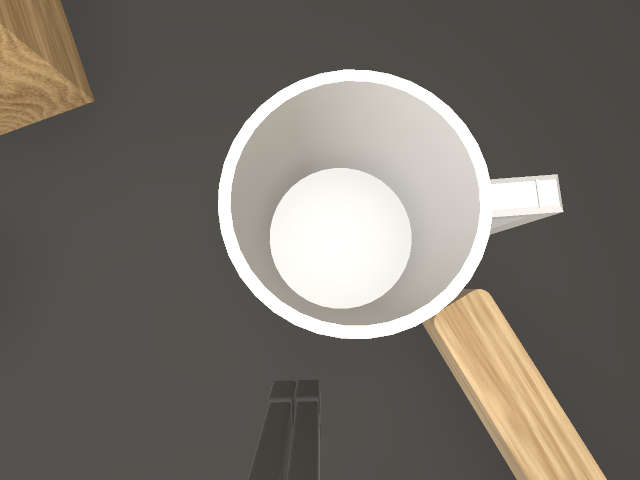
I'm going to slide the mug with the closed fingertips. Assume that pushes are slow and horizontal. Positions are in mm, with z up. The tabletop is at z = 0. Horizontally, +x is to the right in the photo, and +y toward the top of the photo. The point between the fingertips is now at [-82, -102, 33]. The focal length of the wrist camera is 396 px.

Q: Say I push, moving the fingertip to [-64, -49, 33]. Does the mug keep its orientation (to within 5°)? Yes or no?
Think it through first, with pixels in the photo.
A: The push goes from [296, 399] to [342, 265].
In the photo, it goes mostly up.
The center of mass is at [359, 225].
The push's line passes through the center of mass.
Pushing up, through the center of mass, slides it with almost no turn.
Answer: Yes

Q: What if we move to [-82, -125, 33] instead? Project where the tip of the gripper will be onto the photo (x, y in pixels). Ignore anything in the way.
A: [296, 462]

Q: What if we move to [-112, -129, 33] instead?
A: [218, 471]
